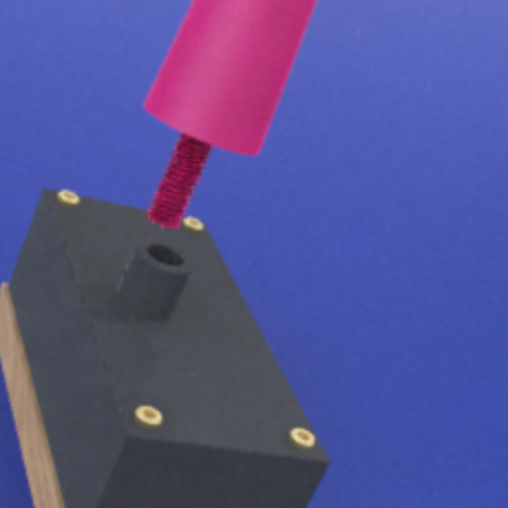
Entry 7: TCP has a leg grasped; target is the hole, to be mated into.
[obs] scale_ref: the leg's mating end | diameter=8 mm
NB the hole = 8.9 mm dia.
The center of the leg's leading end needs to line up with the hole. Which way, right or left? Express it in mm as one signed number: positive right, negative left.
3.6
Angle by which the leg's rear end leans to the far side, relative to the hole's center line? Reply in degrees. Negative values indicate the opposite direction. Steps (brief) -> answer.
Leading end at [162, 221]
30 mm back along its center line: [215, 96]
If it were straight, that would be at [212, 101]
The difference has a component of 7.4 px to the far side
At about 1.51 px/mm, that's 7.4 / 1.51 = 4.9 mm
Its rear end leans asin(4.9 / 30) = 9° that way, so its leading end points to the near side
So: 9
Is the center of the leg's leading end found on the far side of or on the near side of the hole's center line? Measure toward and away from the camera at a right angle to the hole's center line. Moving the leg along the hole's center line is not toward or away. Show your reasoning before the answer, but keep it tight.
Leading end at [162, 221], hole at [165, 254]
Gap along the axis ≈ 11.3 mm
Pushed straight in, it lands at [144, 263]
Its miss has a component of 16.7 px to the near side
Scale that way ≈ 1.94 px/mm
Offset = 16.7 / 1.94 = 8.6 mm
So: Near side
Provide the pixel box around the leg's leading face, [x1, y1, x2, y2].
[145, 213, 178, 229]
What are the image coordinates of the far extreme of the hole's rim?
[168, 246]
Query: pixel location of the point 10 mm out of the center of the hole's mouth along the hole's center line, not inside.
[180, 218]
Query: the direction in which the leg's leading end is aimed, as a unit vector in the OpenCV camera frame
[-0.38, 0.88, 0.29]
